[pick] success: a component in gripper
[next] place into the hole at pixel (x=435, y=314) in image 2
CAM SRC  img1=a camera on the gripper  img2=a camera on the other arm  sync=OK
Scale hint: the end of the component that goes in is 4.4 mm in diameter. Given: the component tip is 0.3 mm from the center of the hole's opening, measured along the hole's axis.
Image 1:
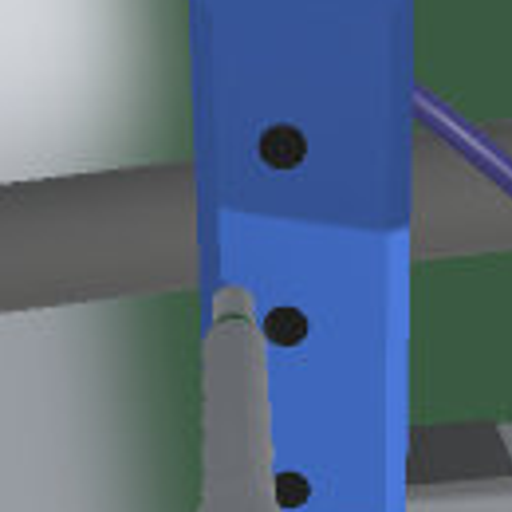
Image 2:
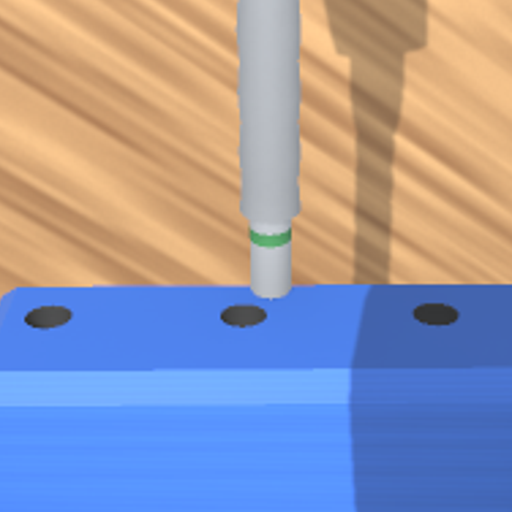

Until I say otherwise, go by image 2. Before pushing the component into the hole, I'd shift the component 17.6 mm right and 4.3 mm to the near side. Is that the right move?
Not yet. Tilt the component's tail end 3.1° to the far side, pivoting on its tip. Then make that move, and slide it straight in.
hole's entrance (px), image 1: (282, 147)
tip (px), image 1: (233, 303)
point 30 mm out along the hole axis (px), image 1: (276, 277)
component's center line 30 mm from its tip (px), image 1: (237, 454)
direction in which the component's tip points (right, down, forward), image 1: [-0.04, -0.43, 0.90]
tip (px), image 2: (271, 288)
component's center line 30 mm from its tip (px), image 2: (268, 26)
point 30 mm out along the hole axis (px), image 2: (450, 39)
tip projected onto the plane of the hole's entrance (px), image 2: (271, 290)
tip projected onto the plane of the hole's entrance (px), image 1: (233, 302)
